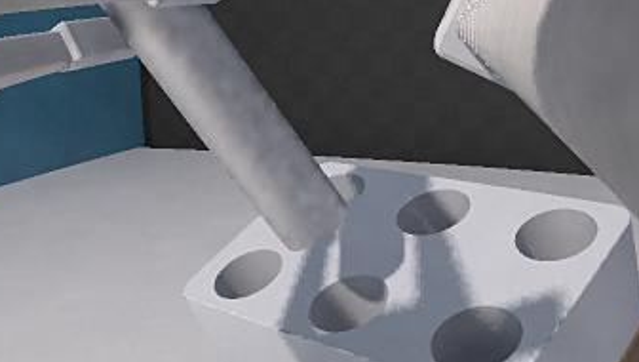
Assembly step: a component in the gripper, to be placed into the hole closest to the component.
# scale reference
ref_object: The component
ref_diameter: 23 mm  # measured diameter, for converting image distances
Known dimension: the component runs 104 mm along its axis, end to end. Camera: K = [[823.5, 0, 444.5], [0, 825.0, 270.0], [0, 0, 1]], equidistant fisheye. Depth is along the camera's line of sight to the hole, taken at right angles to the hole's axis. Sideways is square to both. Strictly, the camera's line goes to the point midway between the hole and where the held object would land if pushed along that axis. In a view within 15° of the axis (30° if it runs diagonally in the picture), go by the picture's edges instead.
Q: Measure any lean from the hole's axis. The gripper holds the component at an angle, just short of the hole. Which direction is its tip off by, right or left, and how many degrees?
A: Right, 12.8 degrees

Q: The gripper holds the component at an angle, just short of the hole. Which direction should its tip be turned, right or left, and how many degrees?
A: Left, 12.8 degrees
